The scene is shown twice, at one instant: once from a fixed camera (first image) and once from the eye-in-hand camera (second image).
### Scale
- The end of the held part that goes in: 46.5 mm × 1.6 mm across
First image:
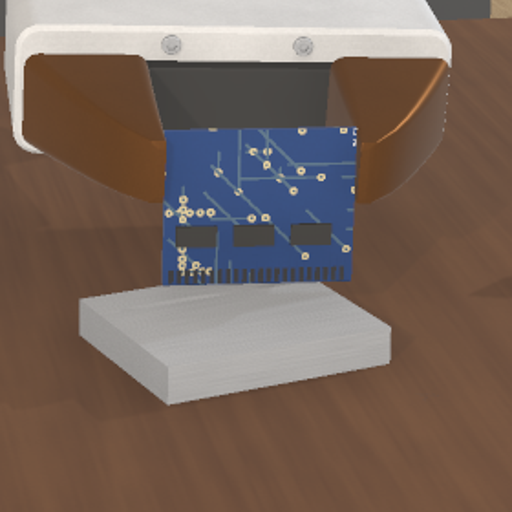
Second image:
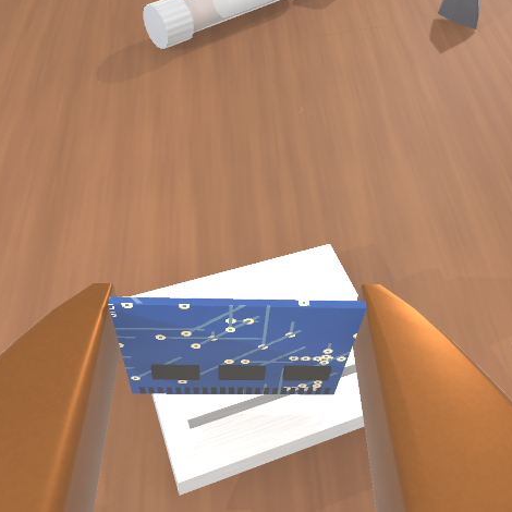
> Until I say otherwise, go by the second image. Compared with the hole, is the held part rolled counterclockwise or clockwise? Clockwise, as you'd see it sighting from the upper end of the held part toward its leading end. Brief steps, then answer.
Across its leading end, its midline runs from (134, 390) to (331, 391)
Matched to the hole, that would run from (136, 424) to (323, 361)
So it's rolled about 20° clockwise
So: clockwise
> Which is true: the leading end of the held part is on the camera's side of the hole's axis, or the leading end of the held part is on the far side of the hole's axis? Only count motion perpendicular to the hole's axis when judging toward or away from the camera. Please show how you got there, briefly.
The second image: leading end at (234, 391), hole at (284, 392)
The first image: leading end at (256, 282), hole at (208, 295)
Let g be the gap along the axis, d the offset away from the second image's camera, and s the offset to the right in the second image
s ≈ -11.6 mm
In the second image it looks -2.7 mm out along the axis: 0.41 g + 0.91 d + 0.09 s = -2.7
In the first image it looks 3.3 mm out along the axis: 0.94 g - 0.34 d + 0.01 s = 3.3
Solving: g = 2.6 mm, d = -3.0 mm
So: camera's side
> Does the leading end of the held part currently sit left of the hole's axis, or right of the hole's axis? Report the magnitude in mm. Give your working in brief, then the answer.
Leading end at (234, 391), hole at (284, 392)
Gap along the axis ≈ 2.6 mm
Pushed straight in, it lands at (234, 395)
Its miss has a component of 49.1 px left
Scale that way ≈ 4.22 px/mm
Offset = 49.1 / 4.22 = 11.6 mm
So: left, 11.6 mm
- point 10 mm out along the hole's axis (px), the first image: (208, 257)
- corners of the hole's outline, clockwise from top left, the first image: (118, 309), (291, 280), (295, 283), (122, 311)
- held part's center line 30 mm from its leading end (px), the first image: (259, 165)
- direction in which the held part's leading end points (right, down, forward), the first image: [-0.02, 0.95, 0.31]
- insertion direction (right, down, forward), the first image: [-0.01, 0.95, 0.32]
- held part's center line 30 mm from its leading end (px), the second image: (238, 327)
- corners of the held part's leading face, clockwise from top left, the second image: (135, 387), (331, 388), (332, 395), (134, 394)
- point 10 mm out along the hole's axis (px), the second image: (289, 373)
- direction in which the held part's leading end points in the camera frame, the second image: [-0.08, 0.63, 0.78]
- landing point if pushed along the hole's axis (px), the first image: (256, 292)
